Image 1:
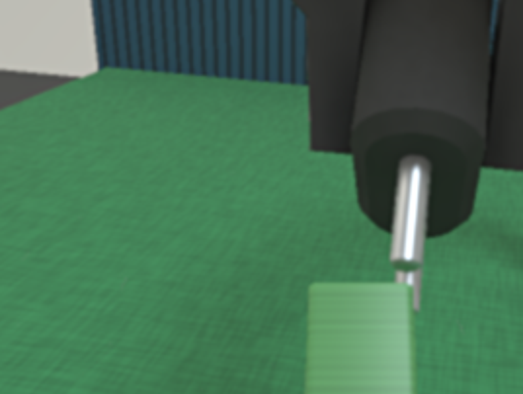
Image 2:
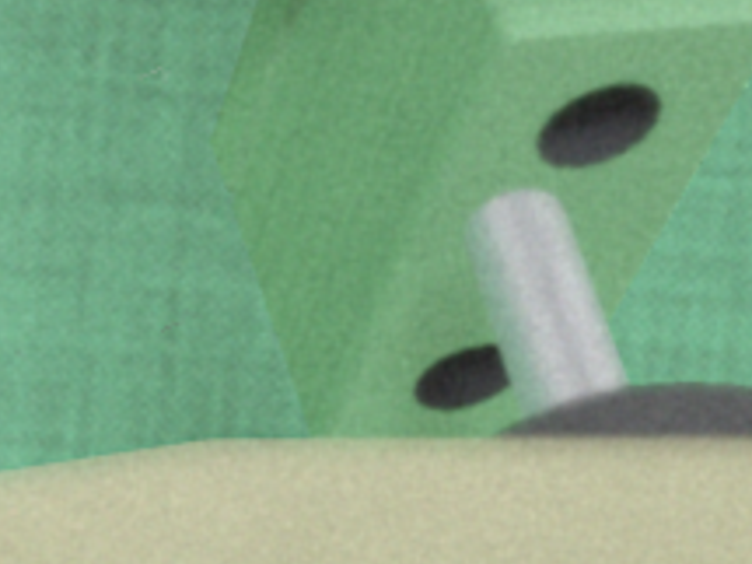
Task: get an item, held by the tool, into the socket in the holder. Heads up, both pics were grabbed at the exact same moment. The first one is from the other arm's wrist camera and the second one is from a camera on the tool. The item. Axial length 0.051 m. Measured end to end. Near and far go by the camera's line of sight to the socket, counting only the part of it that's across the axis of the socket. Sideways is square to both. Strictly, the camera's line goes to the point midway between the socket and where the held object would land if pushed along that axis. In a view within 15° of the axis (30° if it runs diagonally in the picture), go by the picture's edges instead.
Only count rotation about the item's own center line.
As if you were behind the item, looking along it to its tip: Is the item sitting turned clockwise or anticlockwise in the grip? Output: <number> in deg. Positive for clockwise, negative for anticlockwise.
3
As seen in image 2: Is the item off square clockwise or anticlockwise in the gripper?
Clockwise
